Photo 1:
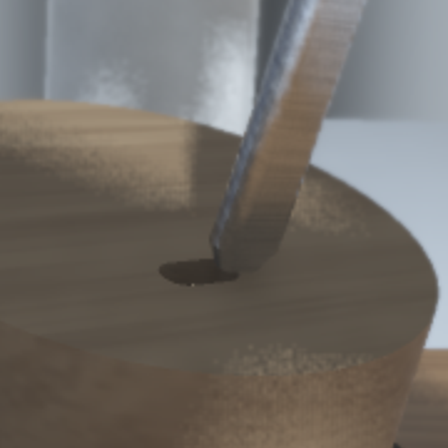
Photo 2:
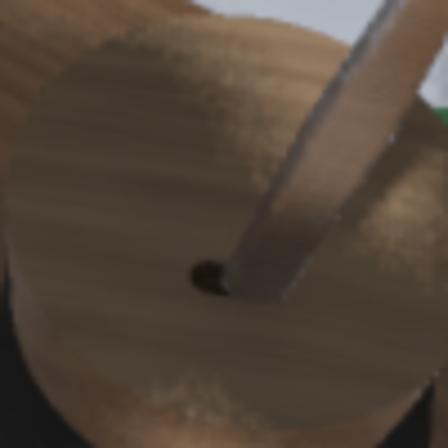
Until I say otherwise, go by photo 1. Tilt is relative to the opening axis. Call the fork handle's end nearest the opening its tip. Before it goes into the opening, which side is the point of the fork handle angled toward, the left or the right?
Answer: It's angled toward the left.

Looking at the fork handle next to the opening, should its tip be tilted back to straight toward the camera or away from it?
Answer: Its tip should be tilted back away from the camera.

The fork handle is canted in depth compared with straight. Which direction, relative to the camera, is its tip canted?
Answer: Toward the camera

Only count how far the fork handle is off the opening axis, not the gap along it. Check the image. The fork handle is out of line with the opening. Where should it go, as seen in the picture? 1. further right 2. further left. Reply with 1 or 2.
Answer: 2

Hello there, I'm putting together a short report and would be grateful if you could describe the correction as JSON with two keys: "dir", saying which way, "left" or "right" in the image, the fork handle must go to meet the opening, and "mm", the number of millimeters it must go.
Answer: {"dir": "left", "mm": 5.4}
